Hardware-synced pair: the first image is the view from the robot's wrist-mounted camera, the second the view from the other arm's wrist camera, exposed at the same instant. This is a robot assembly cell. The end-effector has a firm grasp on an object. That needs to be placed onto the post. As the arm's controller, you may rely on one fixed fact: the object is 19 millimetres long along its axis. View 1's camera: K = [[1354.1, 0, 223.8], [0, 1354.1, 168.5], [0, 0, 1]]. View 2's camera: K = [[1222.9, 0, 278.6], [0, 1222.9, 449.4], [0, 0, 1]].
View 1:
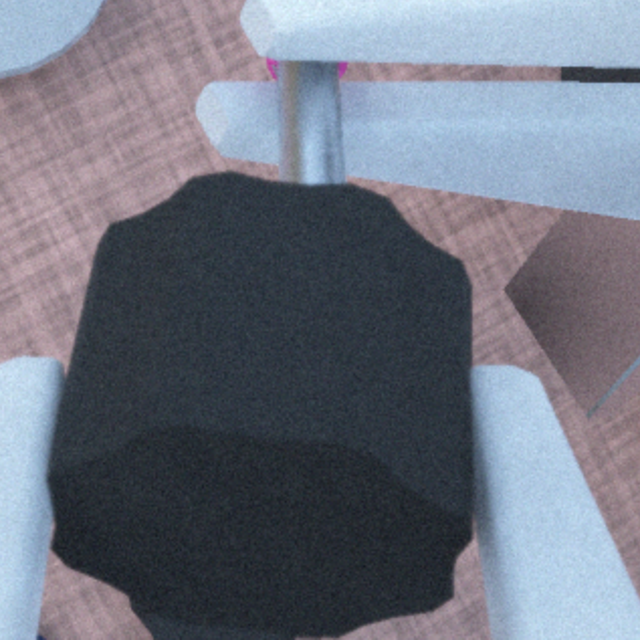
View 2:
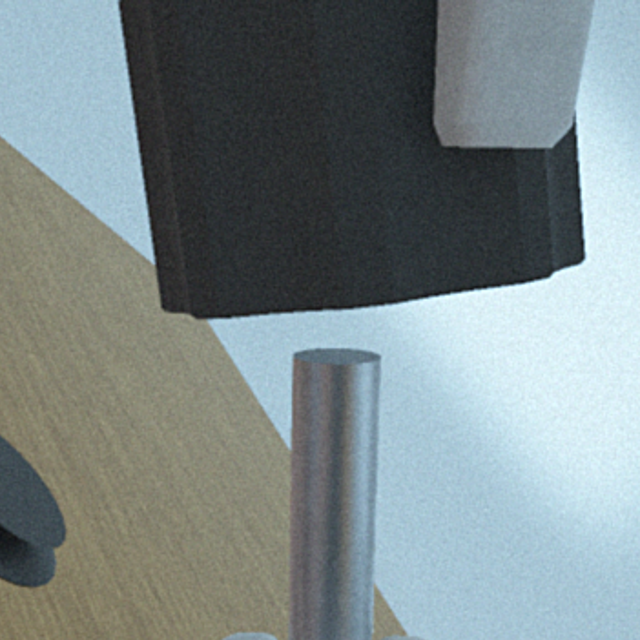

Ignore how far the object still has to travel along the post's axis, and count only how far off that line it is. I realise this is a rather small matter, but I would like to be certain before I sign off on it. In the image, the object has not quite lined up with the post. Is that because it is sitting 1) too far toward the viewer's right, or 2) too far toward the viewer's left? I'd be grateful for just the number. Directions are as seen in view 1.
2
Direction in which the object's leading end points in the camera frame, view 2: [0.12, 0.97, 0.20]
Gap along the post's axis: 3.7 mm
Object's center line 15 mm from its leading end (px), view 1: (259, 482)
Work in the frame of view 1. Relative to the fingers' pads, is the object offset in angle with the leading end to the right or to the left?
Right
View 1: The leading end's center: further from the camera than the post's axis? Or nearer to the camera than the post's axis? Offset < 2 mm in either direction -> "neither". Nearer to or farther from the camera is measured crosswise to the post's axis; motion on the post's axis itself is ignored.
Nearer
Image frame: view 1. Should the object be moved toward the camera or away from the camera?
away from the camera
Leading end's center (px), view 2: (370, 287)
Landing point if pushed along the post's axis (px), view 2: (368, 345)
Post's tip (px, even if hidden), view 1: (317, 291)
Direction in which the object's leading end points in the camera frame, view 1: [0.12, -0.73, 0.67]
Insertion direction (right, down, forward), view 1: [0.02, -0.66, 0.75]
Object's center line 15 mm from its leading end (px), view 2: (344, 45)
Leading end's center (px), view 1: (280, 295)
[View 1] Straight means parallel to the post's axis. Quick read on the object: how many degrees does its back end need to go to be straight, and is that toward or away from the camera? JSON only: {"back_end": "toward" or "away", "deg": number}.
{"back_end": "toward", "deg": 6}
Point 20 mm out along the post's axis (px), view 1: (327, 520)
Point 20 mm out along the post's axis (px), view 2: (345, 14)
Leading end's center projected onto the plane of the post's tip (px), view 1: (279, 258)
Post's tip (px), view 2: (336, 355)
